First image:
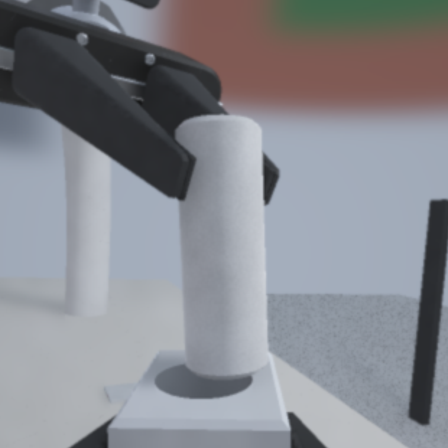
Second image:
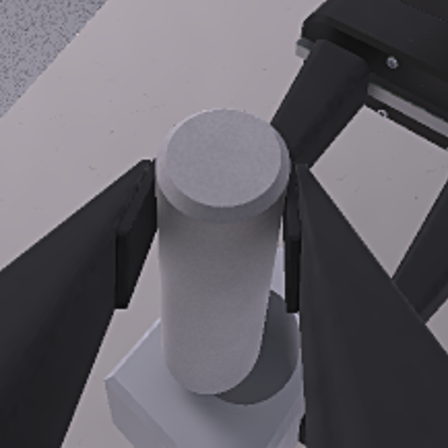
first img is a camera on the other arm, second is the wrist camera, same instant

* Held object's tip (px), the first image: (227, 366)
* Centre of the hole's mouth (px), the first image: (204, 378)
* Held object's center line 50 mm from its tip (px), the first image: (221, 211)
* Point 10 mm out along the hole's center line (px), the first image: (204, 346)
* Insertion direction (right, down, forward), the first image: [-0.01, 1.00, 0.06]
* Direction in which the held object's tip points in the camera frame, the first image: [0.03, 1.00, 0.07]
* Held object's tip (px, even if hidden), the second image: (211, 338)
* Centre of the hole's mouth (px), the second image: (246, 339)
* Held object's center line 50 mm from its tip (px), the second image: (218, 232)
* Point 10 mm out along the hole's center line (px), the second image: (247, 320)
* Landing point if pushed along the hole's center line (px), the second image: (211, 341)
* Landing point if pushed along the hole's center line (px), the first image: (227, 371)

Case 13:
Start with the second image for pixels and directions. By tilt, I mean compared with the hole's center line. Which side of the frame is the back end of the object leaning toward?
Right

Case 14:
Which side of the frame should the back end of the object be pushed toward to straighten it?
Left

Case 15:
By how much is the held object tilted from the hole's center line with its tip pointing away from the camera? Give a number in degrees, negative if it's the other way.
2

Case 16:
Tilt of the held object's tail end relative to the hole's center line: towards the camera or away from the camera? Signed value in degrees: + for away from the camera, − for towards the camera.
-2

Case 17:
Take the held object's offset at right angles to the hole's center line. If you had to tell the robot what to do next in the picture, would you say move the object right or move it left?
I'd say move it right.

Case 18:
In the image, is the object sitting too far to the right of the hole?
No

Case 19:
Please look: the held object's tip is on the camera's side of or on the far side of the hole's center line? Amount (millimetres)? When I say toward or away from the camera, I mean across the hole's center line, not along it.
Camera's side, 0.4 mm

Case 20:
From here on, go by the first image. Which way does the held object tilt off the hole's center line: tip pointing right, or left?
Right
